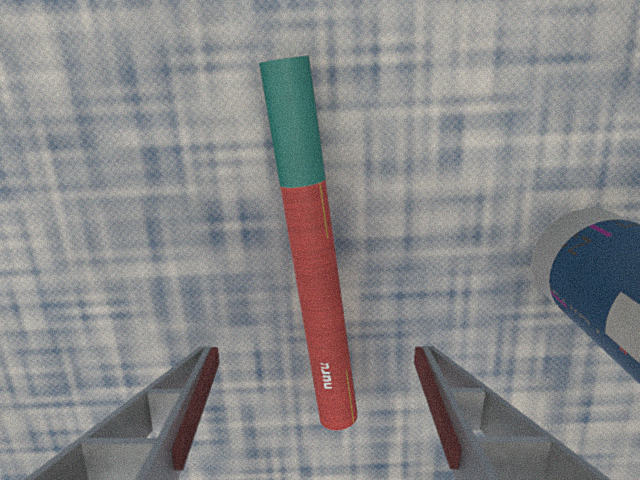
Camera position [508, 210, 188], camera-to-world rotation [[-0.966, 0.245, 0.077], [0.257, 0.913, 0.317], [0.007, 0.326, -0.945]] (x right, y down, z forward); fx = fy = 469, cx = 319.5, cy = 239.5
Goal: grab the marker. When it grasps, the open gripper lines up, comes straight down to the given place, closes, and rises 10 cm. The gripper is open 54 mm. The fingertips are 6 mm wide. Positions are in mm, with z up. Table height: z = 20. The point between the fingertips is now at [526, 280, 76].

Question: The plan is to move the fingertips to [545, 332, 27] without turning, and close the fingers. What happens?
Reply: It's held firmly, and lifts cleanly.

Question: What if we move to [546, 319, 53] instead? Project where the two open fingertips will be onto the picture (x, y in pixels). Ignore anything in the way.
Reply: [216, 422] and [369, 421]

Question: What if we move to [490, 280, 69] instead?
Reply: [345, 312] and [534, 311]

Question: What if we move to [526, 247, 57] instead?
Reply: [195, 225] and [379, 225]

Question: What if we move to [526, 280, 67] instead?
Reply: [225, 337] and [407, 337]
